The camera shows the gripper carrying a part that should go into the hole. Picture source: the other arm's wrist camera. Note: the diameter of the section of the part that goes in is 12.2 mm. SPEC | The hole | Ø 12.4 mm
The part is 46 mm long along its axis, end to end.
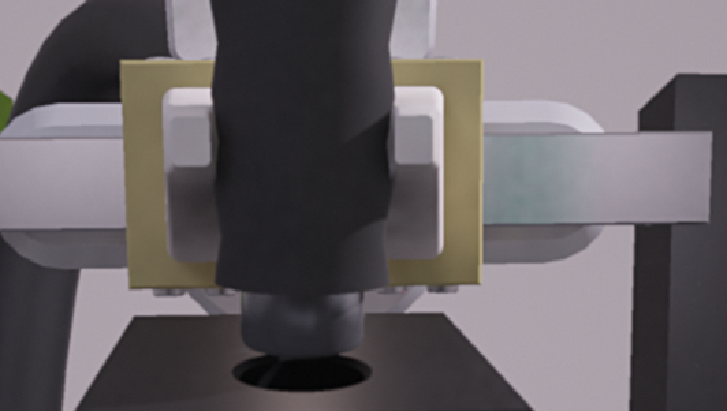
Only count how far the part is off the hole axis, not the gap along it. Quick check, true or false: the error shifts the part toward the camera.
False
